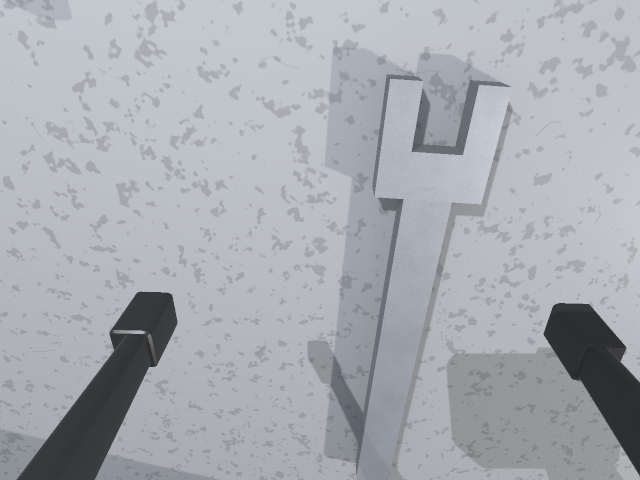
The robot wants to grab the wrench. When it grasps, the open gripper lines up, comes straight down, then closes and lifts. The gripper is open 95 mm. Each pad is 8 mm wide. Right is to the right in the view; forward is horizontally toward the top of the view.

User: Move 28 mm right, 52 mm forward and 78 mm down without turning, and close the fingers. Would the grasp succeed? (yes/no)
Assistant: no

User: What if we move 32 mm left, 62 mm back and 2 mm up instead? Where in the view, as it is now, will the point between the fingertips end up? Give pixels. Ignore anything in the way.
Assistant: (253, 467)
